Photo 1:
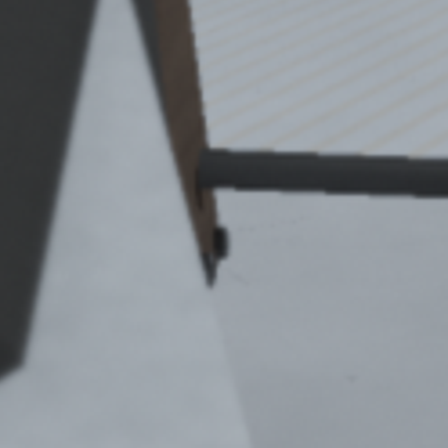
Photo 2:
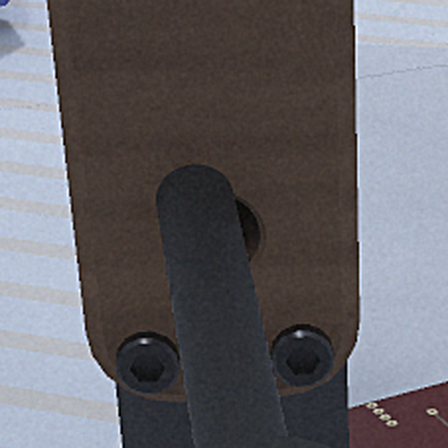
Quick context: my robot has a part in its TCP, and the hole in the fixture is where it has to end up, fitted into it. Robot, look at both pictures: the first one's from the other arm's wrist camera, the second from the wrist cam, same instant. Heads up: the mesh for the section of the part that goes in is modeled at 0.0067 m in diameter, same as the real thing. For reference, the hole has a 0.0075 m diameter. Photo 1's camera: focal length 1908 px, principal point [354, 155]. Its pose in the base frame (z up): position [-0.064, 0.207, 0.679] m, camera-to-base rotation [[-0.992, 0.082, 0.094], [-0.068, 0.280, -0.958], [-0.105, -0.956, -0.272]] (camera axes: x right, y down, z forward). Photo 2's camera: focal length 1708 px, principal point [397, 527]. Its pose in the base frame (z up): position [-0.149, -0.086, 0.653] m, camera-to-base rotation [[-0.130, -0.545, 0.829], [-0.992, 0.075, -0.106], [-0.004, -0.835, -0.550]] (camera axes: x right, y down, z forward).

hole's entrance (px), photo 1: [200, 189]
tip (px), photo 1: [200, 168]
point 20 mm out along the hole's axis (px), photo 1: [321, 180]
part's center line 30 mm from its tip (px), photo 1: [385, 175]
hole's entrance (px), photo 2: [217, 237]
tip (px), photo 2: [194, 198]
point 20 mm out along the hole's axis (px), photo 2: [219, 341]
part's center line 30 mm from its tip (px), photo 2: [234, 408]
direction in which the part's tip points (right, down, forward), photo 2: [-0.18, -0.65, 0.73]
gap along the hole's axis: 0.07 cm
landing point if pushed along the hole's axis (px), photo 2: [194, 195]
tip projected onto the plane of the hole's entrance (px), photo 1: [195, 168]
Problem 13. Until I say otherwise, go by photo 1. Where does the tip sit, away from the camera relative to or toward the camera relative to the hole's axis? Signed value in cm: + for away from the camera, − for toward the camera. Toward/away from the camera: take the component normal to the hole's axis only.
-0.27
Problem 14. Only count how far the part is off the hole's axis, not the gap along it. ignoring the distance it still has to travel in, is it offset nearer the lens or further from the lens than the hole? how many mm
nearer the lens, 2.7 mm
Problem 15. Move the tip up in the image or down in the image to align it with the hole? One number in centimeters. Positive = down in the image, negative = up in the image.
0.34
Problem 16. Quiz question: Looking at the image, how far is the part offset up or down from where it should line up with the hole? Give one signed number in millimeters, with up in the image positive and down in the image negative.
+3.4 mm
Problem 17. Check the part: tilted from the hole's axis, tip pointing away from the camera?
no
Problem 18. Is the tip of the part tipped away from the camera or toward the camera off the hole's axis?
toward
